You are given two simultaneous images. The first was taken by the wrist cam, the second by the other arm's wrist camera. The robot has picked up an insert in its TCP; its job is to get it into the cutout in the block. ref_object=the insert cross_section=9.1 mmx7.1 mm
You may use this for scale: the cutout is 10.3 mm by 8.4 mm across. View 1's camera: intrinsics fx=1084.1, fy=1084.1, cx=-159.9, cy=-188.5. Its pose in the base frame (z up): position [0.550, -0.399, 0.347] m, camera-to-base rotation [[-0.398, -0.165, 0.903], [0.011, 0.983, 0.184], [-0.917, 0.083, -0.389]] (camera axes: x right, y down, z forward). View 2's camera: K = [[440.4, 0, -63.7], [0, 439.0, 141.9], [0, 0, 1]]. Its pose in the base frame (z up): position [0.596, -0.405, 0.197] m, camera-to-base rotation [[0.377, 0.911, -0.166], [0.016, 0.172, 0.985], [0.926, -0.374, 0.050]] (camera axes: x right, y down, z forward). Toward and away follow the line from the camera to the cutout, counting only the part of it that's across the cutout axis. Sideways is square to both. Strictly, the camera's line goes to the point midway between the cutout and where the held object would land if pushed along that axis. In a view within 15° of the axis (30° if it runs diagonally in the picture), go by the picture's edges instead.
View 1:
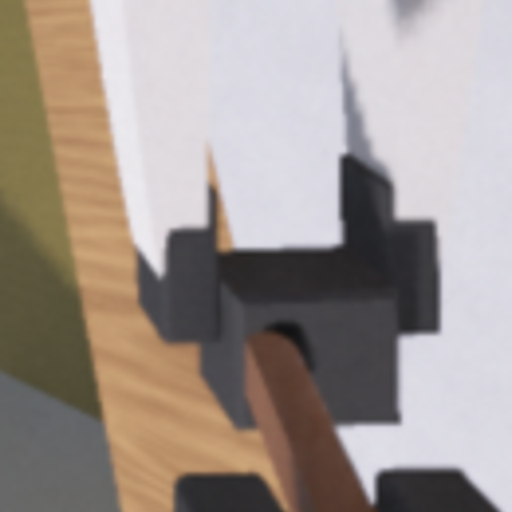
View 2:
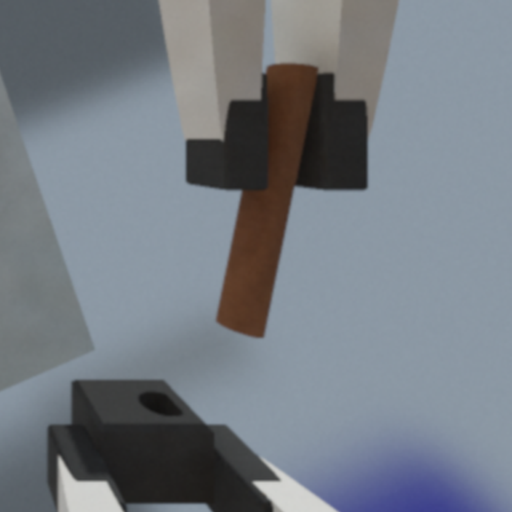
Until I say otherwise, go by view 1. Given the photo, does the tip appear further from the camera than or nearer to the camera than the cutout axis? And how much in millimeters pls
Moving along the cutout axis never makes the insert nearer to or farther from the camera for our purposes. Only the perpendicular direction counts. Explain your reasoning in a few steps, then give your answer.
View 1: tip at [266, 367], cutout at [284, 354]
View 2: tip at [239, 328], cutout at [161, 403]
Let g be the gap along the axis, d the offset away from view 1's camera, and s the offset to the right in view 1
s ≈ -3.0 mm
In view 1 it looks -0.1 mm out along the axis: 0.56 g + 0.83 d + 0.01 s = -0.1
In view 2 it looks 18.1 mm out along the axis: 0.89 g + 0.2 d - 0.42 s = 18.1
Solving: g = 22.3 mm, d = -15.1 mm
Final answer: 15.1 mm nearer
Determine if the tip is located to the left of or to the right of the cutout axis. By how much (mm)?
3.0 mm left
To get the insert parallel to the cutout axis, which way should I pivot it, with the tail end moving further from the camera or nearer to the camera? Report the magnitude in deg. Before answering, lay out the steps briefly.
Tip at [266, 367]
20 mm back along its center line: [305, 459]
If it were straight, that would be at [340, 463]
The difference has a component of 22.4 px nearer to the camera
At about 8.86 px/mm, that's 22.4 / 8.86 = 2.5 mm
Its tail end leans asin(2.5 / 20) = 7° that way, so its tip points further from the camera
Final answer: 7° further
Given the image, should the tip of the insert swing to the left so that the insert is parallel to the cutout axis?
Yes
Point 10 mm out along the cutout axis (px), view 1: [314, 391]
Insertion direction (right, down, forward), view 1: [-0.02, -0.02, 1.00]
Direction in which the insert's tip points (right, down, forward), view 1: [0.17, -0.01, 0.99]
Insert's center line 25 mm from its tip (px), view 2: [262, 216]
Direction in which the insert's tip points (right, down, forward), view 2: [-0.19, 0.98, 0.01]
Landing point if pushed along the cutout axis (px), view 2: [240, 431]
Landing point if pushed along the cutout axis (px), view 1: [205, 288]
